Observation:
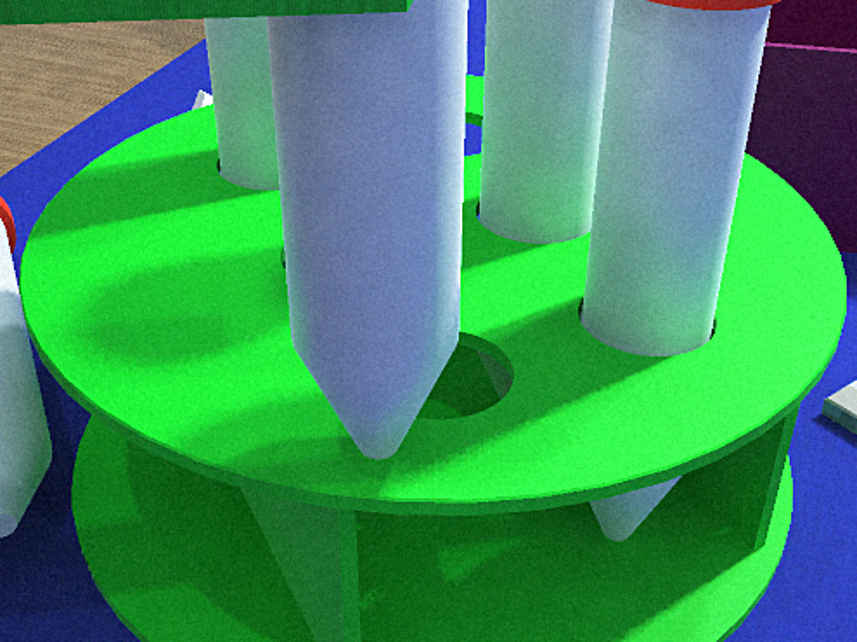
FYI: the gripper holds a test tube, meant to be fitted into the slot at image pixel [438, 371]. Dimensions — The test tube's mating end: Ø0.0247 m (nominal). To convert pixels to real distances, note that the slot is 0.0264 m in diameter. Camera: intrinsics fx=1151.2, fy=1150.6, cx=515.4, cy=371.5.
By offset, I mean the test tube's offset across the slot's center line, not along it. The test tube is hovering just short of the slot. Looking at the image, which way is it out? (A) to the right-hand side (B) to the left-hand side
B
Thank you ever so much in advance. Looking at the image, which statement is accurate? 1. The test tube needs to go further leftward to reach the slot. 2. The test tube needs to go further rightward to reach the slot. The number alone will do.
2
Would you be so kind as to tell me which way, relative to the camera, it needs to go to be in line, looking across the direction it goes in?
Away from the camera
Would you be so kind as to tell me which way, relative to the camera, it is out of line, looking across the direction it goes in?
Toward the camera
